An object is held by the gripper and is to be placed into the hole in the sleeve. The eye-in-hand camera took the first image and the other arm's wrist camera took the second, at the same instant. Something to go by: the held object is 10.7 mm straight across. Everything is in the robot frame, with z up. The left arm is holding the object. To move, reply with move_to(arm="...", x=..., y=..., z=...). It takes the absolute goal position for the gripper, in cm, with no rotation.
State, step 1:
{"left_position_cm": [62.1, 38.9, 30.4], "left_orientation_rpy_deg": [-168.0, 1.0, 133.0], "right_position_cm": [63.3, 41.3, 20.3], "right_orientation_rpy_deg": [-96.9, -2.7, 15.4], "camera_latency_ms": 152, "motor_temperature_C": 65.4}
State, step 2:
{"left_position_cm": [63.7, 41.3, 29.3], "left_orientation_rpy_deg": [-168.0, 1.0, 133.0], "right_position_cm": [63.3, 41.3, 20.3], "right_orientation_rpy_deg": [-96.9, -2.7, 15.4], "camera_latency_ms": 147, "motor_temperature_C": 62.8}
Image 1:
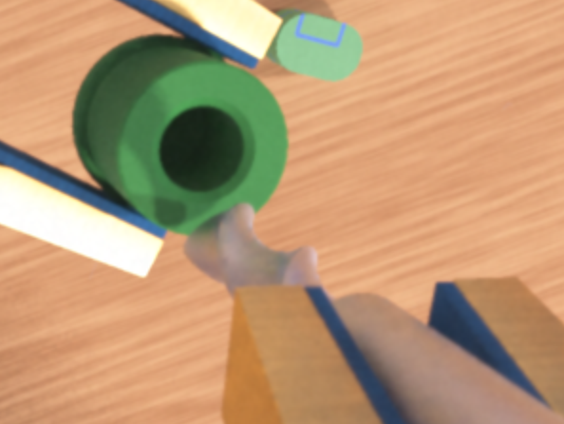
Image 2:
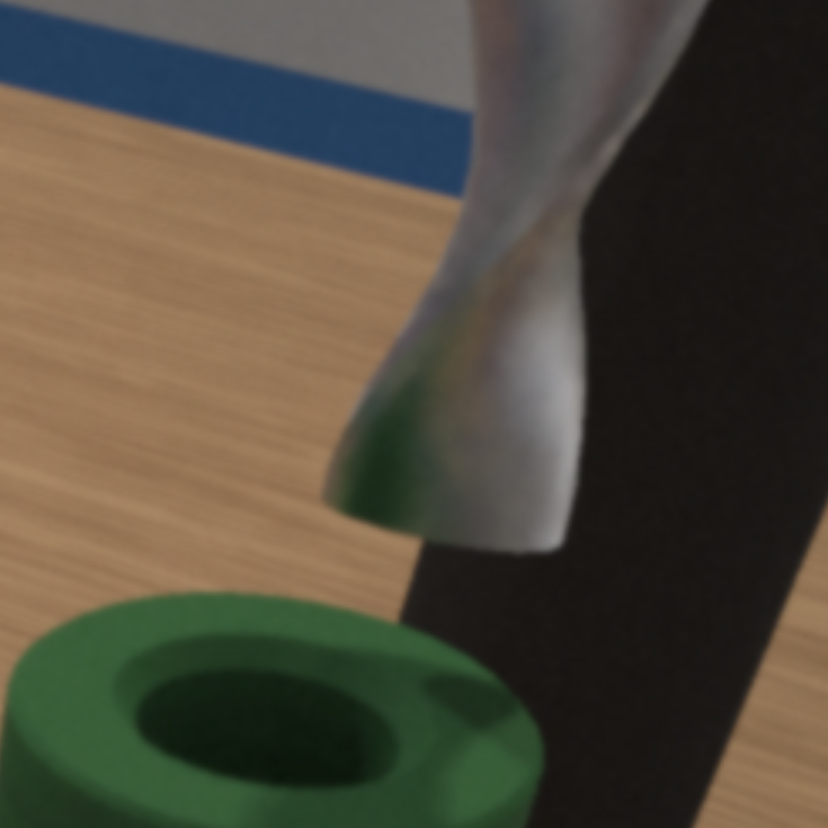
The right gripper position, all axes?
[63.3, 41.3, 20.3]
